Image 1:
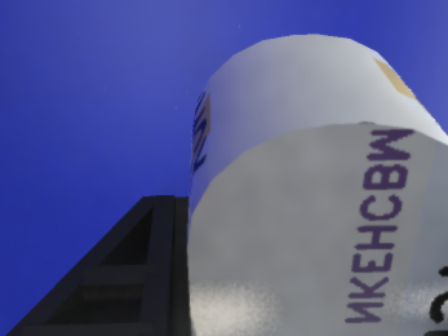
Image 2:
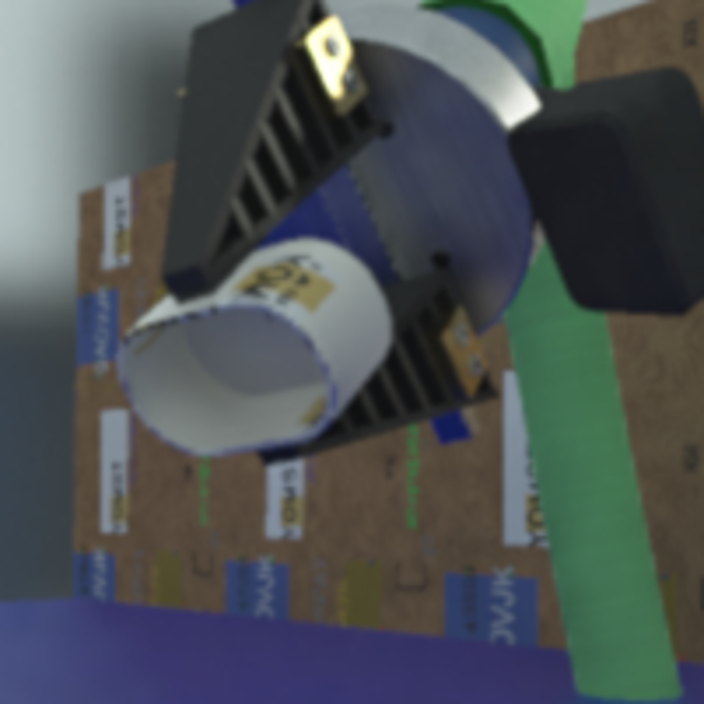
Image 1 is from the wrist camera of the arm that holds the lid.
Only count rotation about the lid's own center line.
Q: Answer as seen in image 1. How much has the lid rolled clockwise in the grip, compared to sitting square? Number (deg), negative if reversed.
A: 0
